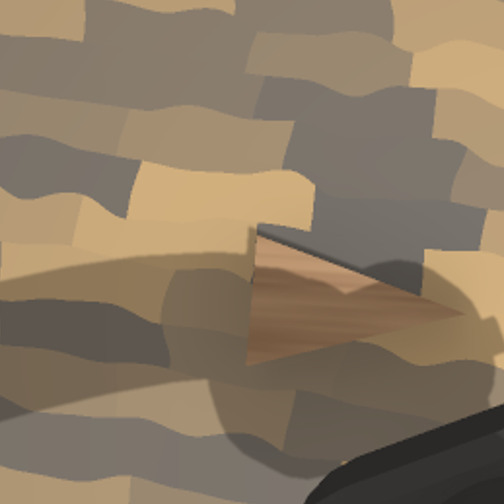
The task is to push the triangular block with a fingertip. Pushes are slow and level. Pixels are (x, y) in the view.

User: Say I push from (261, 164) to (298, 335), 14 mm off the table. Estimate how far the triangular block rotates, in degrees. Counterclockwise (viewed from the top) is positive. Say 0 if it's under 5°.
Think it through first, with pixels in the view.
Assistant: In the view, it goes mostly down.
The center of mass is at (327, 304).
The push's line passes left of the center of mass.
Pushing down, left of the center of mass, turns it counterclockwise.
Answer: 45
